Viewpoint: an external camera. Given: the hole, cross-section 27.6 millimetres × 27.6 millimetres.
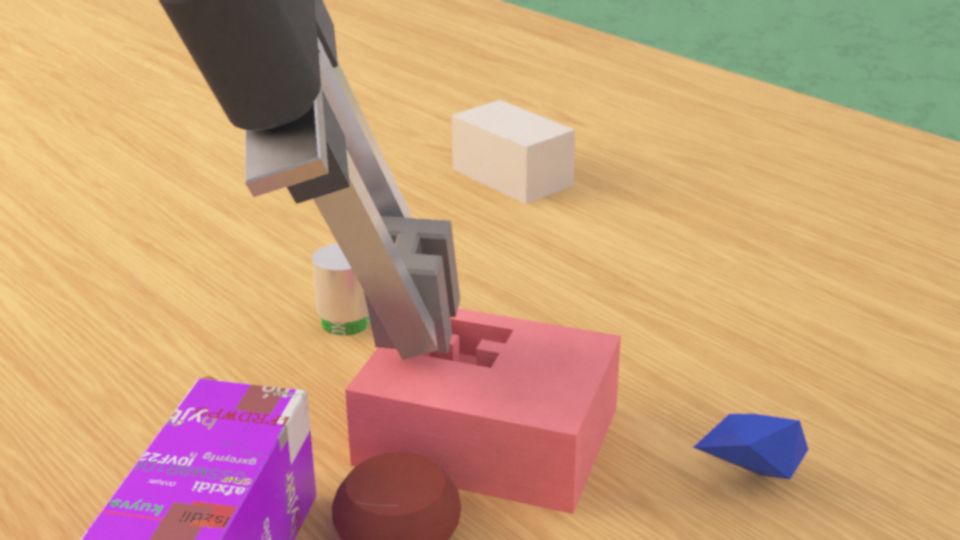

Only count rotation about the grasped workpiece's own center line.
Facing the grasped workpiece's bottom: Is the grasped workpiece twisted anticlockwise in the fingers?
yes
